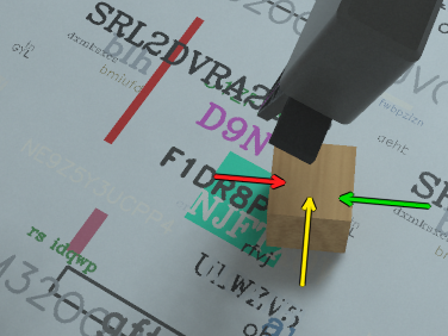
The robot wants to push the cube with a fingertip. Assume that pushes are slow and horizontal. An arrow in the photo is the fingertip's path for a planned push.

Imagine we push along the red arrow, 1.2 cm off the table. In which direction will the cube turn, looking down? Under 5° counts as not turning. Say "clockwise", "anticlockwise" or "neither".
clockwise

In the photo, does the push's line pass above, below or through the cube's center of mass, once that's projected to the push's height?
Above it

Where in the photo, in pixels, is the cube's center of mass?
[310, 197]

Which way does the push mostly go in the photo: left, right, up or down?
right

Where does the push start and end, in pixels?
From [215, 176] to [282, 182]
